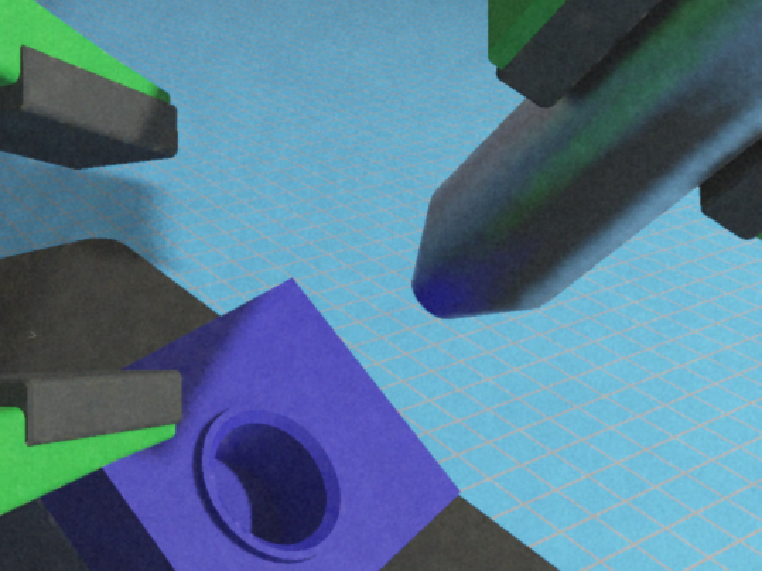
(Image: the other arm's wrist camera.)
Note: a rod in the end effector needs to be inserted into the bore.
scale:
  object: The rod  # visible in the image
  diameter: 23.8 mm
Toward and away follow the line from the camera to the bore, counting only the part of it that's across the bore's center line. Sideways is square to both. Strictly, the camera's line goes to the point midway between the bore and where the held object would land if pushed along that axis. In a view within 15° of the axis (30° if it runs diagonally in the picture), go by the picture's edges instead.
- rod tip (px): (436, 294)
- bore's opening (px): (276, 478)
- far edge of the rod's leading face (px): (450, 283)
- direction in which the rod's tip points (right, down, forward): [-0.43, 0.51, 0.74]
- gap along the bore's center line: 51 mm
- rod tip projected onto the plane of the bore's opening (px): (274, 429)

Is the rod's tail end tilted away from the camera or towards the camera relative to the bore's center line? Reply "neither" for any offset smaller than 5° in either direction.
neither

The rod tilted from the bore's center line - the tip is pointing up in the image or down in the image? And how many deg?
1° down

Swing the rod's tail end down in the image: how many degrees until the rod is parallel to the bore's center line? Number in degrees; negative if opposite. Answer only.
1

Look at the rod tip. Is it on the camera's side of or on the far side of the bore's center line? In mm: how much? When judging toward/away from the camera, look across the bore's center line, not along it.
8 mm to the far side

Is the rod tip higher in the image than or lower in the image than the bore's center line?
higher

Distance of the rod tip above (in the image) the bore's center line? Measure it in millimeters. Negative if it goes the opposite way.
8
